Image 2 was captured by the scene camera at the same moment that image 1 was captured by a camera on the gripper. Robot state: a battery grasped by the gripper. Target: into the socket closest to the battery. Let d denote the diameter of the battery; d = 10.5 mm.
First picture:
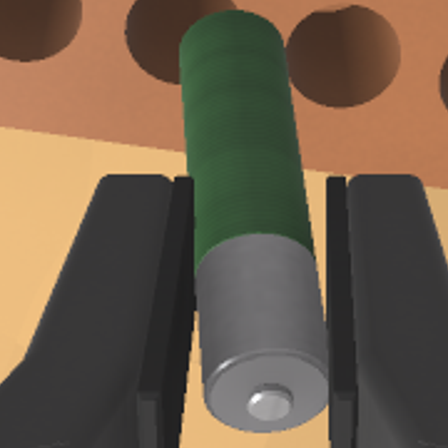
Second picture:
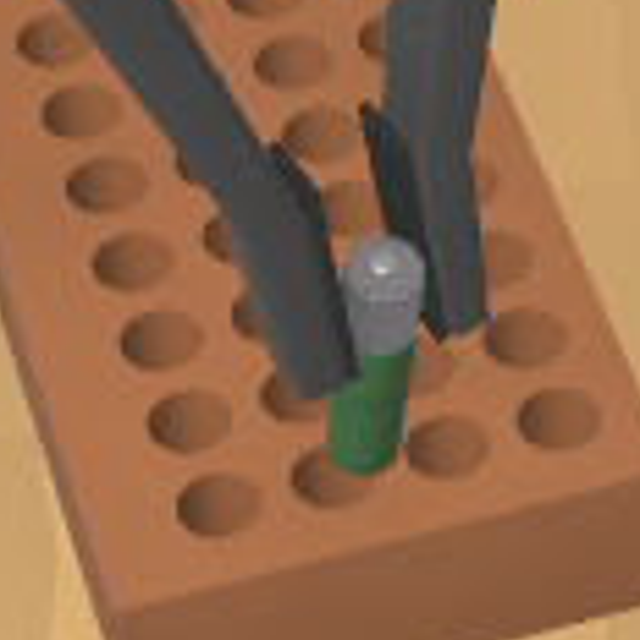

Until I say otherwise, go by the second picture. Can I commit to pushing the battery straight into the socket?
Not yet. Swing the battery's rear end 7° to the left and 9° away from the viewer, pivoting on its tip. Shift the battery 4.4 mm to the left and 1.8 mm toward the viewer. Then push it straight in.
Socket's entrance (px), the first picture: (184, 33)
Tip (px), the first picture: (231, 49)
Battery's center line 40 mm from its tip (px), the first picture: (265, 356)
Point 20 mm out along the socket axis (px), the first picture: (182, 132)
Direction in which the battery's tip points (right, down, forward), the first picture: [-0.10, -0.68, 0.72]
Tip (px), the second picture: (362, 445)
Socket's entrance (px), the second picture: (333, 476)
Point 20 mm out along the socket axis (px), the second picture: (323, 380)
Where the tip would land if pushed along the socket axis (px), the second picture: (364, 463)
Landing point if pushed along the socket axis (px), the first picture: (231, 32)
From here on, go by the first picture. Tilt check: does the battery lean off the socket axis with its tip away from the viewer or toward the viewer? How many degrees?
Toward, 11°
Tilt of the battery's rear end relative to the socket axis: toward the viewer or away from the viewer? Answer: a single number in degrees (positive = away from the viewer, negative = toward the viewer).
11
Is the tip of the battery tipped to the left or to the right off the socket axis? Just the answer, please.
Left
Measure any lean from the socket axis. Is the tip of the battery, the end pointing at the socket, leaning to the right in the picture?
No
